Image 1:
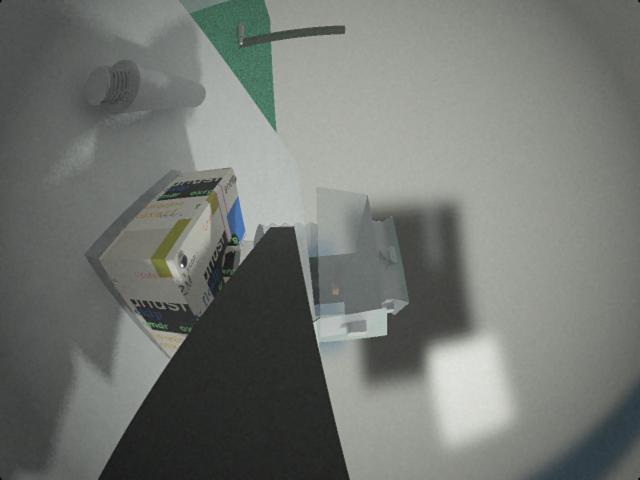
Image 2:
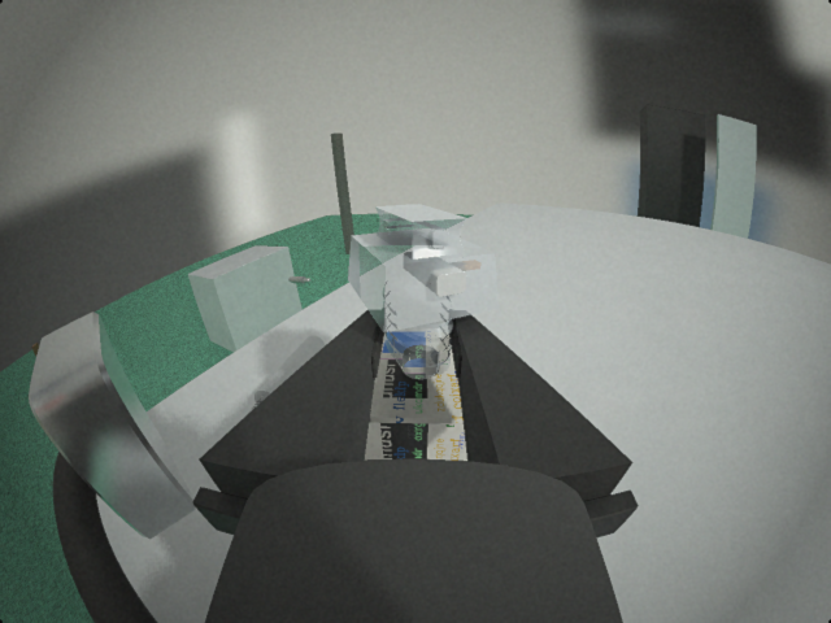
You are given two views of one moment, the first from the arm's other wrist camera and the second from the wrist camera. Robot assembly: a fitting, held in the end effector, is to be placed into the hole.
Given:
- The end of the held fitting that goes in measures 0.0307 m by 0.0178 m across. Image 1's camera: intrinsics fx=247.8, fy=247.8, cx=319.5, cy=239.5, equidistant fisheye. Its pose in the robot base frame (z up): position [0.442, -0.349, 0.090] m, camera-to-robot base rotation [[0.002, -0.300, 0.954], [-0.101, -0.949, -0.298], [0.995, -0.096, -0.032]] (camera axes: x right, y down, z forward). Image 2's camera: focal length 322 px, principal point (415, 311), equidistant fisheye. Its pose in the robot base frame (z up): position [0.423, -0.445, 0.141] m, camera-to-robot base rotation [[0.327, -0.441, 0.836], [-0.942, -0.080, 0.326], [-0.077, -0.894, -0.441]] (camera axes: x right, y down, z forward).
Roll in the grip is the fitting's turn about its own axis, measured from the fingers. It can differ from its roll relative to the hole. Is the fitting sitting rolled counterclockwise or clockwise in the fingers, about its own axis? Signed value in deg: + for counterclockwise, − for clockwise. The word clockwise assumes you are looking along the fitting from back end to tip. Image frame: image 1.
24
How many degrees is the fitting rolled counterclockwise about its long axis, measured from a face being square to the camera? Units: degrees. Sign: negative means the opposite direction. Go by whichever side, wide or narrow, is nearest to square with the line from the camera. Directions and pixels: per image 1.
-23
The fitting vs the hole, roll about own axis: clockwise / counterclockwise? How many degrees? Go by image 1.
24 deg counterclockwise
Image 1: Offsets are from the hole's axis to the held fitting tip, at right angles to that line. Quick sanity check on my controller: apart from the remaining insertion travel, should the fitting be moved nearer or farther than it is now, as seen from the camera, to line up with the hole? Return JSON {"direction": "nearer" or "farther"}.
{"direction": "farther"}
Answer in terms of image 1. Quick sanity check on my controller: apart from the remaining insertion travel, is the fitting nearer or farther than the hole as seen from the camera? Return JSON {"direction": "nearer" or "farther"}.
{"direction": "nearer"}
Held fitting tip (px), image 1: (239, 270)
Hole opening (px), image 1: (232, 259)
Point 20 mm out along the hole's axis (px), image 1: (268, 258)
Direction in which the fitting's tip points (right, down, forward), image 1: [-1.00, 0.03, -0.02]
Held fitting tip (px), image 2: (415, 362)
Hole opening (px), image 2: (420, 360)
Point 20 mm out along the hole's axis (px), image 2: (421, 329)
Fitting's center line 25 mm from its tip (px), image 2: (415, 319)
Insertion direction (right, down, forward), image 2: [0.00, 0.90, 0.44]
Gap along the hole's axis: 7.4 mm
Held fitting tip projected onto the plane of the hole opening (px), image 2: (415, 373)
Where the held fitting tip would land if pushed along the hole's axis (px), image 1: (225, 270)
